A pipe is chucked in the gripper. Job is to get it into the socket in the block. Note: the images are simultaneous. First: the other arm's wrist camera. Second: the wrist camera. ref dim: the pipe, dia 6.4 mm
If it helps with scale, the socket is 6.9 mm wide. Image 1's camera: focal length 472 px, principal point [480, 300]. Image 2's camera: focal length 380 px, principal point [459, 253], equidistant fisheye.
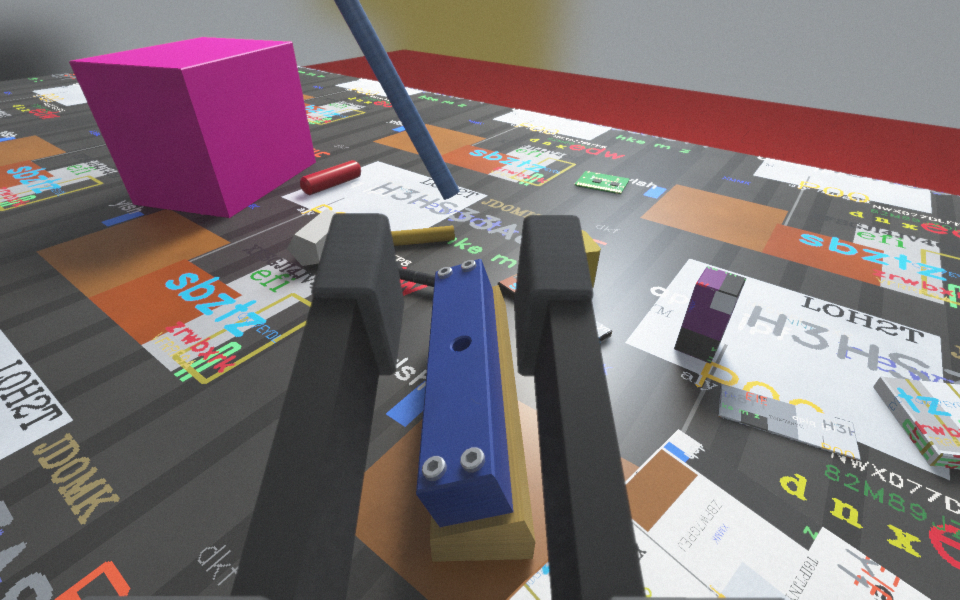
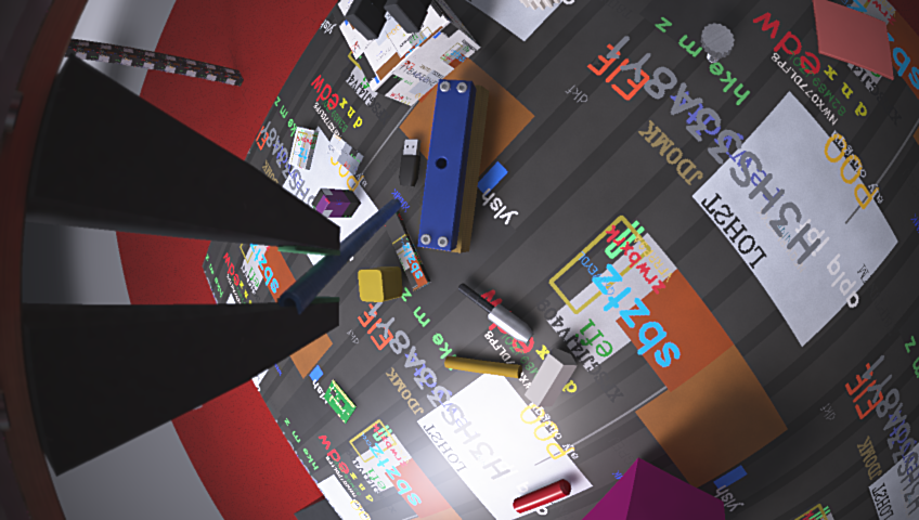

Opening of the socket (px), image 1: [460, 343]
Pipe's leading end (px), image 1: [451, 195]
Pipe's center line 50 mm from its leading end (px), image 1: [372, 49]
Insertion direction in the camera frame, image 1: [0.31, 0.77, 0.57]
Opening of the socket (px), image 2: [441, 162]
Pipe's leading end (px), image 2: [395, 204]
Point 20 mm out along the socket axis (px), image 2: [433, 159]
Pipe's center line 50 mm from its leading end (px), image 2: [369, 228]
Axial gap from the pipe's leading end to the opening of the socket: 0.042 m
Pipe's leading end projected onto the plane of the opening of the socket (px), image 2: [418, 204]
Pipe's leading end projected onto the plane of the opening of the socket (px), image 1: [488, 290]
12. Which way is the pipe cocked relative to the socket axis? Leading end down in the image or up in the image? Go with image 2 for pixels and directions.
Up
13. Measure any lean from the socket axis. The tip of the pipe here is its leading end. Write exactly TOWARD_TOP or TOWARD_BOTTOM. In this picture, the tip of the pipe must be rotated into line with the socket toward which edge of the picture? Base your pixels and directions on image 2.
TOWARD_BOTTOM
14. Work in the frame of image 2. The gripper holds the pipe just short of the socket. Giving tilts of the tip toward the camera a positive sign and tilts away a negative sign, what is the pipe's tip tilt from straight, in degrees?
-10.2°
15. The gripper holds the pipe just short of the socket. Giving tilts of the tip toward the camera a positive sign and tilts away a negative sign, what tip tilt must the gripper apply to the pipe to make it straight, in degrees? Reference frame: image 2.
+10.2°
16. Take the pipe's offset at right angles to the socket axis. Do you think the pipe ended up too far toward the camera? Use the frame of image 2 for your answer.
No
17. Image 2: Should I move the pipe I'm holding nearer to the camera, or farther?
I should move it nearer.
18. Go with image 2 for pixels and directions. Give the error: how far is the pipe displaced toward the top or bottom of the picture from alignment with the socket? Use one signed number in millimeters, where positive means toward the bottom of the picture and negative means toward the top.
+28 mm
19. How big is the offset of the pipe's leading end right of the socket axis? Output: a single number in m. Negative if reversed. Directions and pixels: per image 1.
+0.017
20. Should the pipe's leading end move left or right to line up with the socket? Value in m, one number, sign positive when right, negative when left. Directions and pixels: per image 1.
-0.017
